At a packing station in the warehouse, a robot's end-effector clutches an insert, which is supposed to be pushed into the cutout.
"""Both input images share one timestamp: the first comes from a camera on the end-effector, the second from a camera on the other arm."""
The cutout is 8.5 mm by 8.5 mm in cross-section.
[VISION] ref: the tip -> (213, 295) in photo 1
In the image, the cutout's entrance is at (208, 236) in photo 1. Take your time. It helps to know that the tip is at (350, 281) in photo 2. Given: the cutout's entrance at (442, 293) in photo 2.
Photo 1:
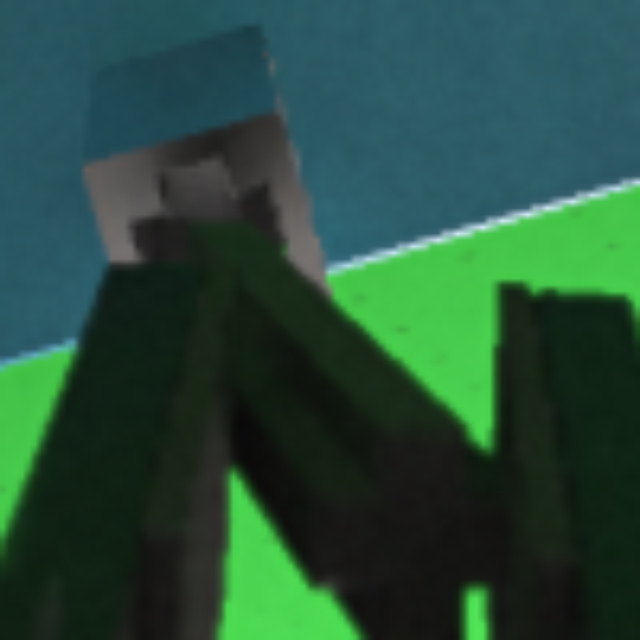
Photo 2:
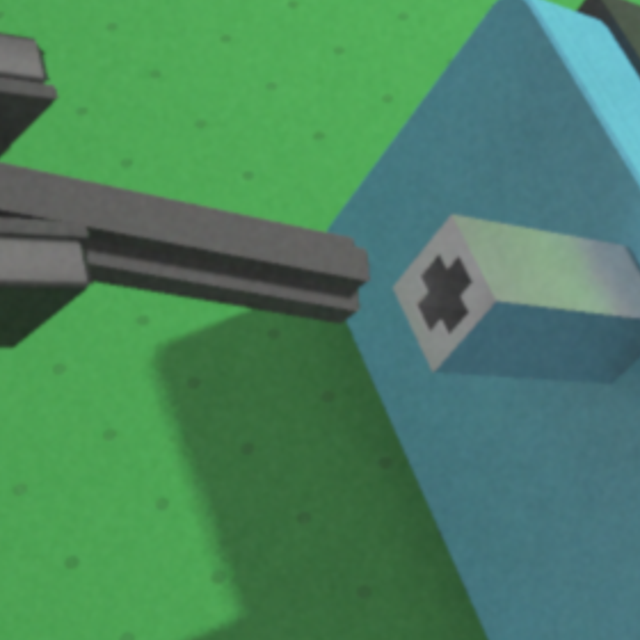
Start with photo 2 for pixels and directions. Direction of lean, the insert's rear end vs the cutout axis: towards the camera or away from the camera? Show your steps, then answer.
Tip at (350, 281)
30 mm back along its center line: (55, 224)
If it were straight, that would be at (71, 247)
The difference has a component of 22.4 px away from the camera
At about 5.17 px/mm, that's 22.4 / 5.17 = 4.3 mm
Its rear end leans asin(4.3 / 30) = 8° that way, so its tip points towards the camera
Final answer: away
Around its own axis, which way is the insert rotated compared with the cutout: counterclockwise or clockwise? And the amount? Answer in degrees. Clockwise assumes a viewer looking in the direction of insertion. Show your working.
Across its tip, its midline runs from (348, 250) to (353, 314)
Matched to the cutout, that would run from (343, 256) to (358, 308)
So it's rolled about 18° clockwise
Final answer: 18° clockwise
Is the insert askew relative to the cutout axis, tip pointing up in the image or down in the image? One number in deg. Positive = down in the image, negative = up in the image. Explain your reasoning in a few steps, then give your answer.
Tip at (350, 281)
30 mm back along its center line: (55, 224)
If it were straight, that would be at (71, 247)
The difference has a component of 20.6 px up in the image
At about 11.45 px/mm, that's 20.6 / 11.45 = 1.8 mm
Its rear end leans asin(1.8 / 30) = 3° that way, so its tip points down in the image
Final answer: 3
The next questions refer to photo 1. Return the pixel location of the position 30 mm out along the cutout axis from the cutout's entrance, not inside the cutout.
(221, 389)
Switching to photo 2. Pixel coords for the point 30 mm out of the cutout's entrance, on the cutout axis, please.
(199, 263)
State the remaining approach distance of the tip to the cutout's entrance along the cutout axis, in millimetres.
12.5 mm
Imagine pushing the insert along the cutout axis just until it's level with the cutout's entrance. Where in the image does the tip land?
(442, 293)
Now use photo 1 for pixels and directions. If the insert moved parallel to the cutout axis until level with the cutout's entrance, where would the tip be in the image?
(209, 238)
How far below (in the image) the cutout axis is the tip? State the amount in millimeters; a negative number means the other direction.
0.1
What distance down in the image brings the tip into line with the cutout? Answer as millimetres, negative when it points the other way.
-0.1
